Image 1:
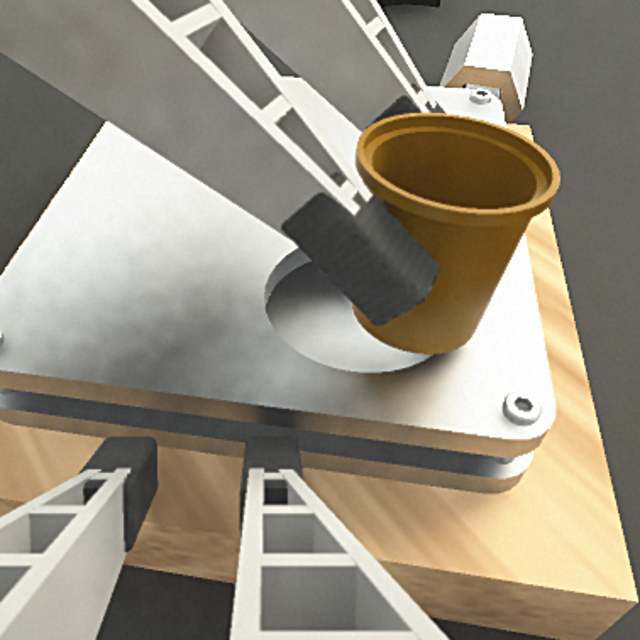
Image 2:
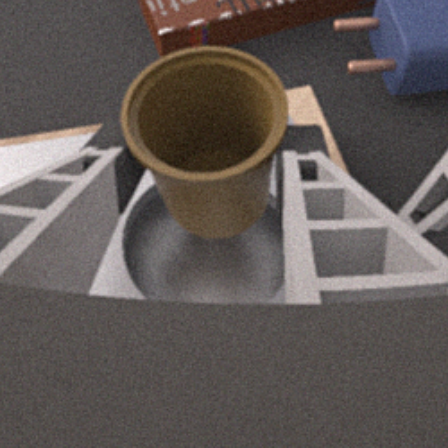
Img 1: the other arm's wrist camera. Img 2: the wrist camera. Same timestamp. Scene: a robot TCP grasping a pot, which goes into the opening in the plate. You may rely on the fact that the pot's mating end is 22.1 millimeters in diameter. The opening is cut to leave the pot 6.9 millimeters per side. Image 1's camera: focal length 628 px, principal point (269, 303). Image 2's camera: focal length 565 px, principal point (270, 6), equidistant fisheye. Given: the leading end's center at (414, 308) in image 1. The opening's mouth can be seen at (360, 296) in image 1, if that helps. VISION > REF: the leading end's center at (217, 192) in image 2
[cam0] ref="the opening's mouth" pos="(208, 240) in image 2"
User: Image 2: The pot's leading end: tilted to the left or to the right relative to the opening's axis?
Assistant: Right

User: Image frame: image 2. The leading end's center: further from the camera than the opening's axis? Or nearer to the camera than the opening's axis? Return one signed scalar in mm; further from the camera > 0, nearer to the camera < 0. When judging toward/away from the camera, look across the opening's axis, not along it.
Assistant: +10.3

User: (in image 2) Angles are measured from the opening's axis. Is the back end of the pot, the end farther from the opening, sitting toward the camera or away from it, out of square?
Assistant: Away from it

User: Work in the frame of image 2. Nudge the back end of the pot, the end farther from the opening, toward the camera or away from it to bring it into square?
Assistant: Toward the camera

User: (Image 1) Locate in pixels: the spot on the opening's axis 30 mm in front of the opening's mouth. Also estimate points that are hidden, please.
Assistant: (378, 157)

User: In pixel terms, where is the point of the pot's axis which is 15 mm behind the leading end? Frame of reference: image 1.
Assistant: (433, 240)

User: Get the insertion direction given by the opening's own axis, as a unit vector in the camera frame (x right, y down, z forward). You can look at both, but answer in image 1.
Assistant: [0.01, 0.70, 0.72]

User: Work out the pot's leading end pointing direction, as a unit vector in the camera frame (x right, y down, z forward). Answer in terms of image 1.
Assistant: [-0.05, 0.74, 0.67]

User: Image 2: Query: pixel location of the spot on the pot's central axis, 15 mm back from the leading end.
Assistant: (211, 154)

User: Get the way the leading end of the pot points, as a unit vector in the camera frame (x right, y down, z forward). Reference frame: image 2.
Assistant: [0.00, 0.74, 0.67]

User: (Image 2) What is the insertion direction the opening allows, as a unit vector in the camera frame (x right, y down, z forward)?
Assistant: [-0.08, 0.72, 0.69]

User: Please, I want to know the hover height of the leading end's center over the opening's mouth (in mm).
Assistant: 2.7

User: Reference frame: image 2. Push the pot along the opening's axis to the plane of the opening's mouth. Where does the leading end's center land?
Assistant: (216, 197)

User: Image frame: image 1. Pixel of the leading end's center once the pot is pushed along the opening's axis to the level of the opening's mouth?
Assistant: (411, 319)

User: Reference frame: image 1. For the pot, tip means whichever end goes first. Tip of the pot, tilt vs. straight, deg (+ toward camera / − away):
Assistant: 4.2°

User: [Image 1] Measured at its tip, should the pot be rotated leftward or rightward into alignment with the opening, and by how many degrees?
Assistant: Rightward, 2.5°
